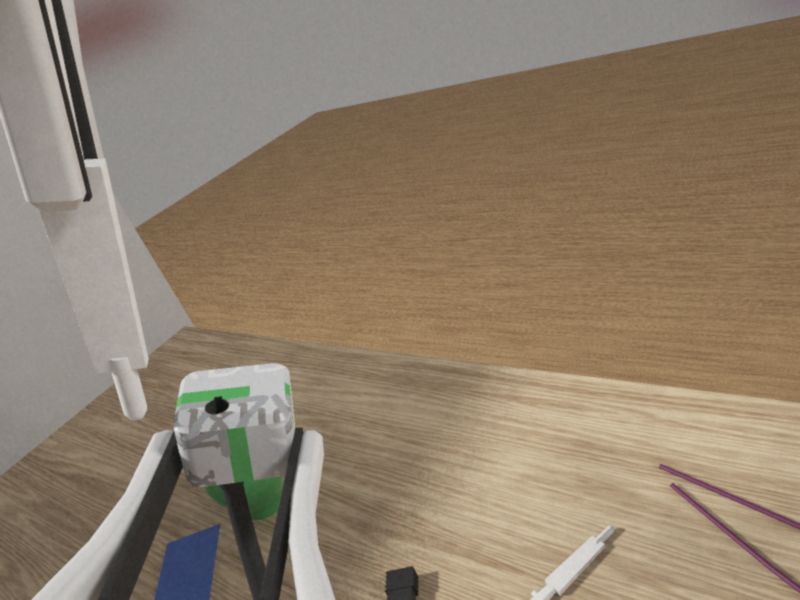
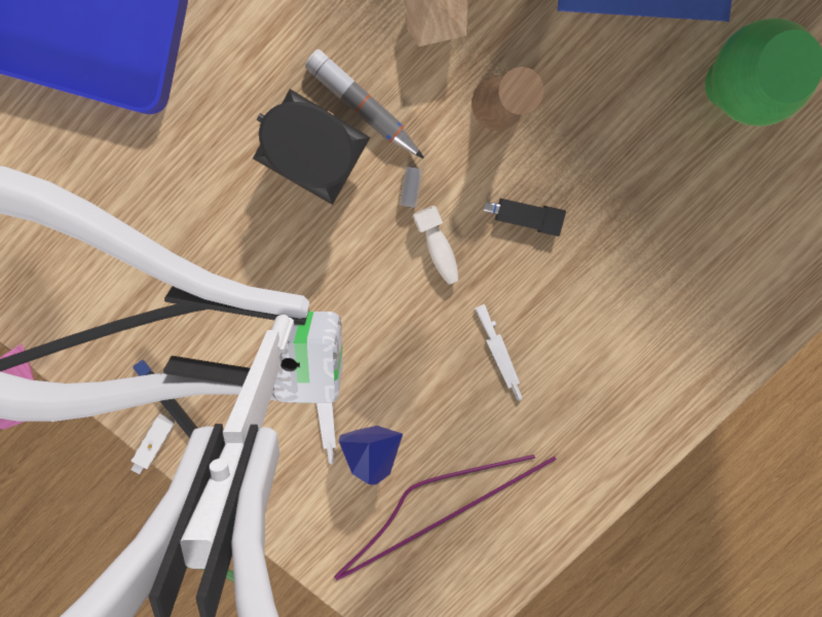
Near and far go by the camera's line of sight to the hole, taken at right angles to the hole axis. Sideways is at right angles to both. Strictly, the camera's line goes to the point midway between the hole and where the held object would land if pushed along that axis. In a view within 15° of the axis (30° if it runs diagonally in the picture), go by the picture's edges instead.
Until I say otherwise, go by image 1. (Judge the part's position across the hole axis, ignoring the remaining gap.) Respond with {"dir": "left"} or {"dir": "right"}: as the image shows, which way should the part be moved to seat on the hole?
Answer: {"dir": "right"}
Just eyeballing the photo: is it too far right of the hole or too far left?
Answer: It's too far left.
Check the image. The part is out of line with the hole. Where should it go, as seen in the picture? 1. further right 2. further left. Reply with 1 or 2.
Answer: 1
